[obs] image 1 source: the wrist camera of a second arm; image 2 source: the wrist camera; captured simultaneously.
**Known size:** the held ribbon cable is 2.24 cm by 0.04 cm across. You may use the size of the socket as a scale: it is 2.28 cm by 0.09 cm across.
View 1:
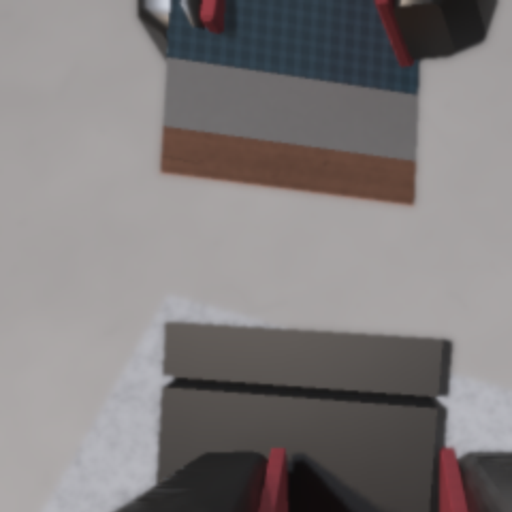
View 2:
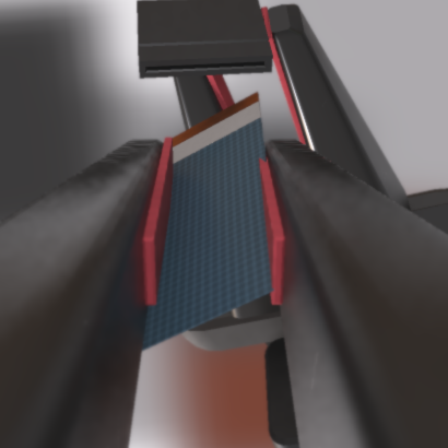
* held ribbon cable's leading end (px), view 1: (289, 189)
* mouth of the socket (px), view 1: (307, 330)
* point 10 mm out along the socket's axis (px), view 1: (315, 216)
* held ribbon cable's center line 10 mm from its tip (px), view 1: (295, 77)
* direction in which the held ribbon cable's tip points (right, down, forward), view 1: [-0.04, 0.99, -0.10]
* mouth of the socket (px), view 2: (206, 67)
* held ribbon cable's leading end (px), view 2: (205, 120)
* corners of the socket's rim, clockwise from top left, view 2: (147, 67), (264, 62), (264, 66), (147, 71)
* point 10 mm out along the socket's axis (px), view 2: (210, 98)
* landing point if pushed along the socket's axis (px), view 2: (200, 83)
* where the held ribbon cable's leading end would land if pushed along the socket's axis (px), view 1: (280, 327)
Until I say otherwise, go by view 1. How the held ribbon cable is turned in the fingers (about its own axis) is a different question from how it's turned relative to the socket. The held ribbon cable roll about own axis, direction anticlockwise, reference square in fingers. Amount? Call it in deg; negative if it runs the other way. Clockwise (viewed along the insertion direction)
31
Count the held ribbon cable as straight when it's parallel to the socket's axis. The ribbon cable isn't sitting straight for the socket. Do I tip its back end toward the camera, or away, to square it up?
Toward
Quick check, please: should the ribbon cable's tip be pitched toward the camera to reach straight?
No
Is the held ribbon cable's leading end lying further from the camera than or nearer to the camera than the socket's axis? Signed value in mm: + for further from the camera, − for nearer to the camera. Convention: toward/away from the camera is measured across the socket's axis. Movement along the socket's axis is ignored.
-3
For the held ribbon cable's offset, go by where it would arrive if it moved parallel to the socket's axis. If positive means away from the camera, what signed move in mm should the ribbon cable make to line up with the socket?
+3 mm
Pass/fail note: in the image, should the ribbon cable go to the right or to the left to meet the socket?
To the right
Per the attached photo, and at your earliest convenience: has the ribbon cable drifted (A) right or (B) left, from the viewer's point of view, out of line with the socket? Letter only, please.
B
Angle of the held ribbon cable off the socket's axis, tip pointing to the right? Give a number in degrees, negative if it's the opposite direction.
1
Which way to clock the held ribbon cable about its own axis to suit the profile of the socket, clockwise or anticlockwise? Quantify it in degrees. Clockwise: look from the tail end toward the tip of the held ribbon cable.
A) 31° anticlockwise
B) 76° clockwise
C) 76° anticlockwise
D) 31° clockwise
D
